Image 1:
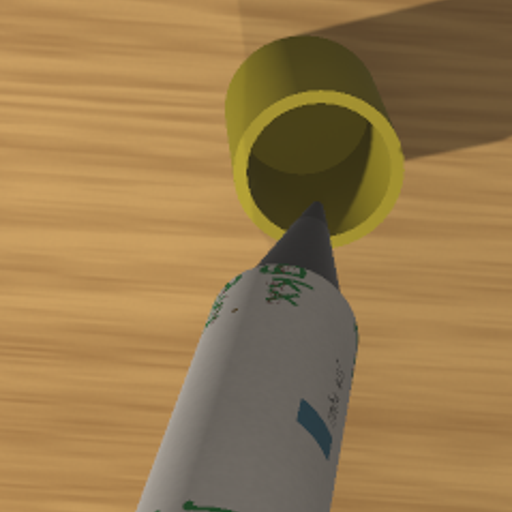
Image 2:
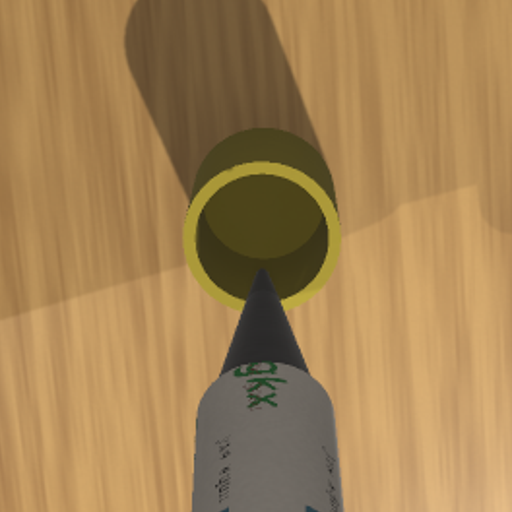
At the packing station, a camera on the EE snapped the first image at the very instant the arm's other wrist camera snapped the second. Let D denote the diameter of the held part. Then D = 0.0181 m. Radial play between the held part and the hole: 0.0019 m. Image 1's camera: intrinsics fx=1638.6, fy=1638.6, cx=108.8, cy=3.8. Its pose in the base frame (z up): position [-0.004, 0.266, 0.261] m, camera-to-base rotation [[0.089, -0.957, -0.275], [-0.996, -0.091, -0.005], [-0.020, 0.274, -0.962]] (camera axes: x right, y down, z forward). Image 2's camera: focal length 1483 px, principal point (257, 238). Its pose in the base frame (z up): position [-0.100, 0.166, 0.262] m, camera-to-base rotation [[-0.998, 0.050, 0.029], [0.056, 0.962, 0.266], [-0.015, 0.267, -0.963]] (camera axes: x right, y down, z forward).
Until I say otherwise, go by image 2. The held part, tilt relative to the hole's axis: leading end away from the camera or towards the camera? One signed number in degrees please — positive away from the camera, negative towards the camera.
-11
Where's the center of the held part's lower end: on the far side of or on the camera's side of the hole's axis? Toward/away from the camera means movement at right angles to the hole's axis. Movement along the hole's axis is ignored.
far side
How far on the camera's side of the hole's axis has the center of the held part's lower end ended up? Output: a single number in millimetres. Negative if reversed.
-1.7
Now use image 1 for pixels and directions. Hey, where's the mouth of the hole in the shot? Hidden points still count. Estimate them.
(318, 171)
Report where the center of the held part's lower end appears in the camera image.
(317, 207)
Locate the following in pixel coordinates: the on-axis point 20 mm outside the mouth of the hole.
(333, 224)
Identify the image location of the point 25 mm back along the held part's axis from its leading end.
(297, 280)
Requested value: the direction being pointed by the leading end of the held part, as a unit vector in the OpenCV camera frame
[0.22, -0.26, 0.94]
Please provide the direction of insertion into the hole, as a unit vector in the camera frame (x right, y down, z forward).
[0.02, -0.27, 0.96]
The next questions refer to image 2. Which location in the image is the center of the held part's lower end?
(262, 273)
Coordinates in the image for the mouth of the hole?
(261, 239)
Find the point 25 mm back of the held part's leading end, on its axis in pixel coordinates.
(264, 359)
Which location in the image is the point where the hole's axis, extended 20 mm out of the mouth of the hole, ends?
(260, 274)
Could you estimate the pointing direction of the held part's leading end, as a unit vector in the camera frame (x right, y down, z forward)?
[-0.01, -0.45, 0.89]
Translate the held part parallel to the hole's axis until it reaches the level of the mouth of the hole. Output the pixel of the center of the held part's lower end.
(263, 249)
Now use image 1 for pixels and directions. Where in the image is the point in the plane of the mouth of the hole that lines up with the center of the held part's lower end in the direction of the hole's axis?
(307, 170)
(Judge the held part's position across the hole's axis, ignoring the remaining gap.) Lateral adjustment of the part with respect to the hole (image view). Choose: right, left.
Right
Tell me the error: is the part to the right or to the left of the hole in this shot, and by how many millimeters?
To the left, 1.6 millimeters
